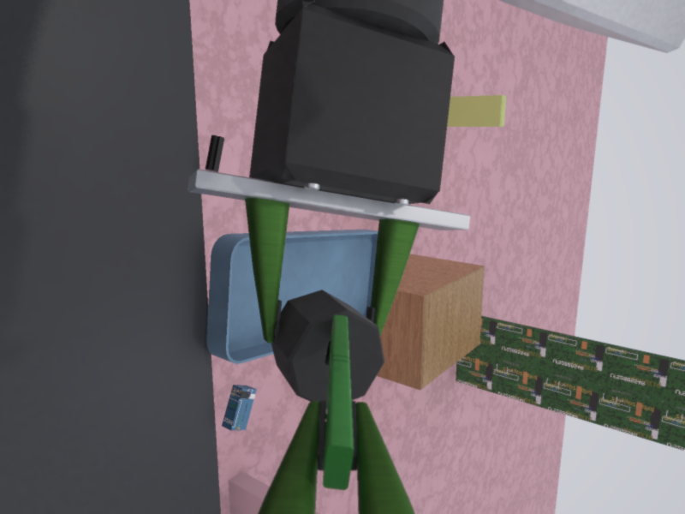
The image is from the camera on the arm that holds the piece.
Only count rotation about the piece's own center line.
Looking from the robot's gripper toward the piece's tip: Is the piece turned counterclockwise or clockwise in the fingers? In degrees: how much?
Clockwise, 7°

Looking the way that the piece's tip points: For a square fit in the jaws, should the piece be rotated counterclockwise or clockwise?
Counterclockwise

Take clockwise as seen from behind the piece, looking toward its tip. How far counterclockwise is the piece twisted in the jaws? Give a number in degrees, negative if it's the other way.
-7

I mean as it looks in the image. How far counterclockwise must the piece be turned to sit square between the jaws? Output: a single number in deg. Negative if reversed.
+7

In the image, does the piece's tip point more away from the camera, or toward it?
Away
